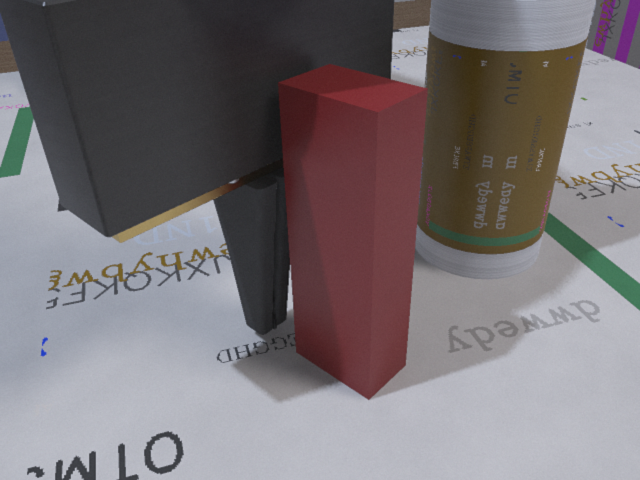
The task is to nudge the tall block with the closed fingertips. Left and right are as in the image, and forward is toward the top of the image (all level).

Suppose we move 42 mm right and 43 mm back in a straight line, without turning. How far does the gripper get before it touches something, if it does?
About 1 mm
